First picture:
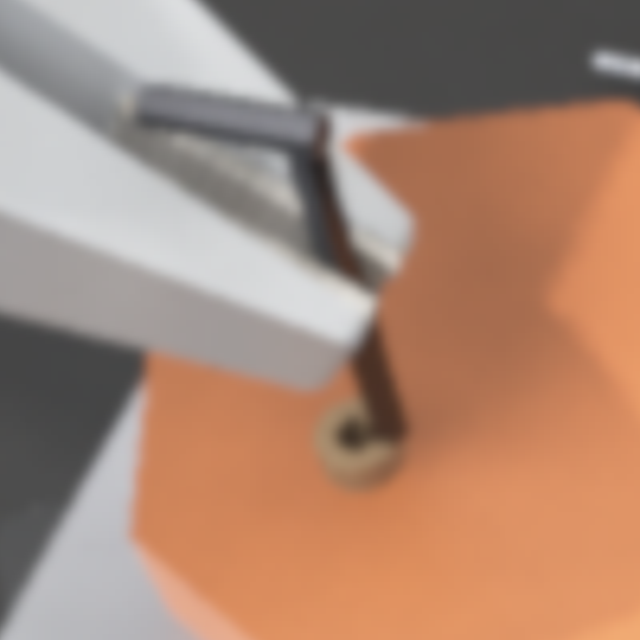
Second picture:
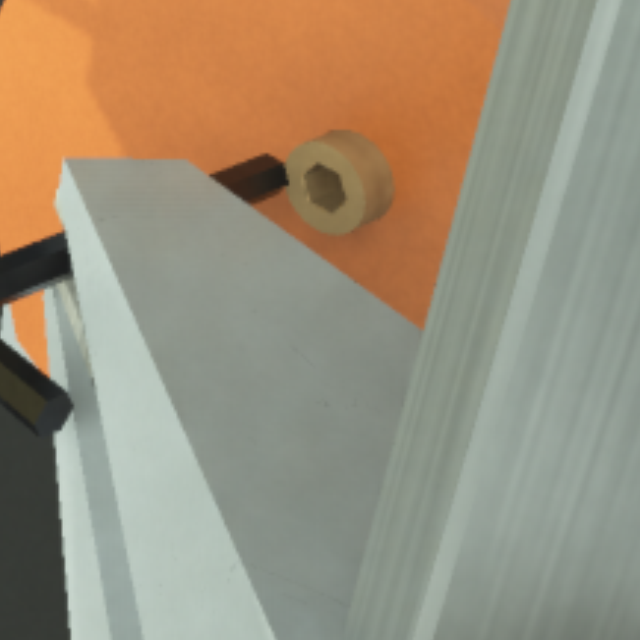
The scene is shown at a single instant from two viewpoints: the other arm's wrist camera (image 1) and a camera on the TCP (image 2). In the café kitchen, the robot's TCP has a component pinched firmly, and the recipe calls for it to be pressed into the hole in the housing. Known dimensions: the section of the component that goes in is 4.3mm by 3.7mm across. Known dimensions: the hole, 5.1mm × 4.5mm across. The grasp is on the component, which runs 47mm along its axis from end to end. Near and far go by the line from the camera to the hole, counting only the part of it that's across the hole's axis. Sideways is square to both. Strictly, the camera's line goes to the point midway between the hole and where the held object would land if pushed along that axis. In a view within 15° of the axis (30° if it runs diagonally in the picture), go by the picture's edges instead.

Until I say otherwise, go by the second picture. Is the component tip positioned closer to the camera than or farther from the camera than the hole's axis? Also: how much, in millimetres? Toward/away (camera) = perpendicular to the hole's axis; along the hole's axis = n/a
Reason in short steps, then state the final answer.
The second picture: leading end at [273, 173], hole at [323, 188]
The first picture: leading end at [391, 431], hole at [356, 433]
Let g be the gap along the axis, d the offset away from the second picture's camera, and s the offset downward in the second picture
s ≈ -3.2 mm
In the second picture it looks 3.5 mm out along the axis: 0.69 g + 0.73 d + 0.01 s = 3.5
In the first picture it looks 3.6 mm across the axis (right is positive): 0.99 d - 0.15 s = 3.6
Solving: g = 1.8 mm, d = 3.2 mm
Final answer: 3.2 mm farther
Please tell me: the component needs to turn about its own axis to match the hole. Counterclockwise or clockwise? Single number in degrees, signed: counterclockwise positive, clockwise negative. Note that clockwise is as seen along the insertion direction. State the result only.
1
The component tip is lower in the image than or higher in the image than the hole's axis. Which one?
Higher
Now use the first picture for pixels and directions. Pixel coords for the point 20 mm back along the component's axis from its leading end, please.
[355, 314]
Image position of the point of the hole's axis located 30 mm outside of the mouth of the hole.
[298, 245]
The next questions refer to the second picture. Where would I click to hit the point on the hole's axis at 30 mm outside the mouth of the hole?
[104, 286]
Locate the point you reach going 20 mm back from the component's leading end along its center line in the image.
[131, 229]
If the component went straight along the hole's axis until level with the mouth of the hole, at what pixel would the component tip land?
[286, 167]
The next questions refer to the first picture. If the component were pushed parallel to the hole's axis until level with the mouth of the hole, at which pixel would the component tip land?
[394, 442]
